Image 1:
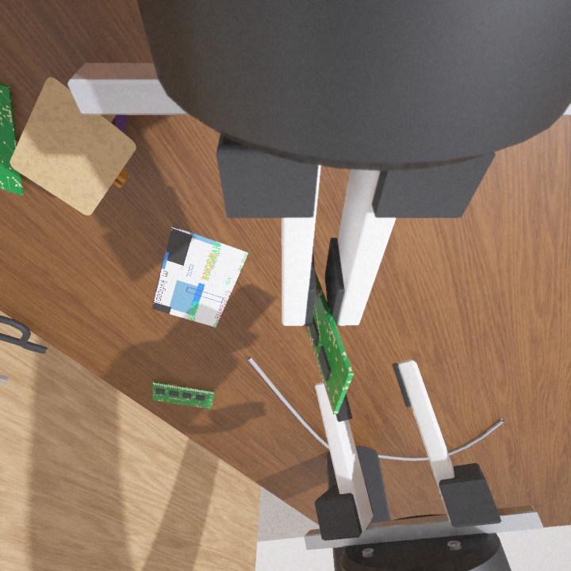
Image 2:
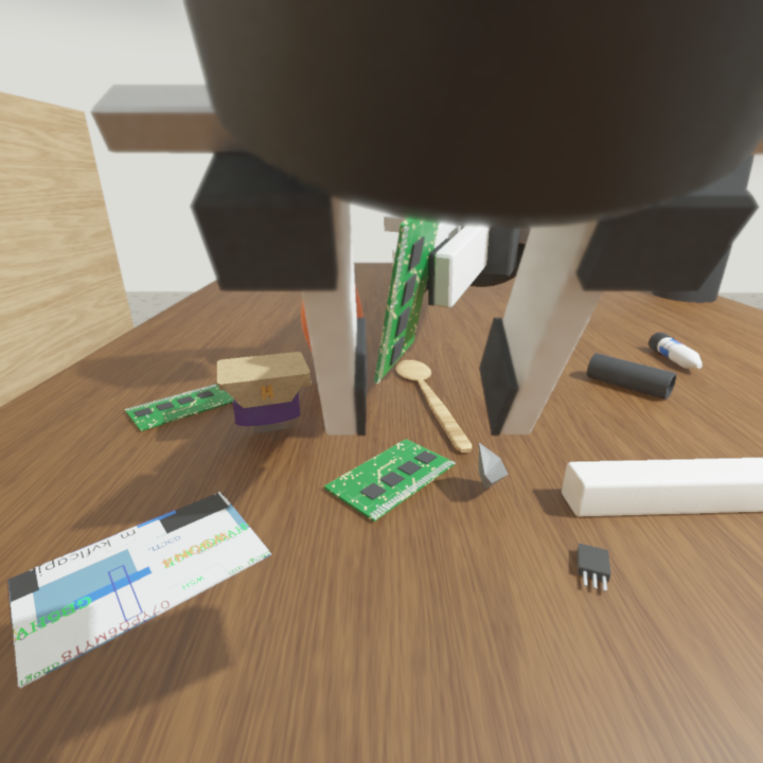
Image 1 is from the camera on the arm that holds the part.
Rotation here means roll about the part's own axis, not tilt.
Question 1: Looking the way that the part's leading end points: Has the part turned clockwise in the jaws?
No
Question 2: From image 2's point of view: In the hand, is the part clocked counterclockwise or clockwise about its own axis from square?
Clockwise
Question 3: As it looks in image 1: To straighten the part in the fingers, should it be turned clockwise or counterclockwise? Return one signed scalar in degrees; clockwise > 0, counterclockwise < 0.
+13
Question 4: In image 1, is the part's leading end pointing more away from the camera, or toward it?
Away
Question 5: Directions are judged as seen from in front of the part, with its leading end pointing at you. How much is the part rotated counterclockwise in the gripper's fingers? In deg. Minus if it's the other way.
-13
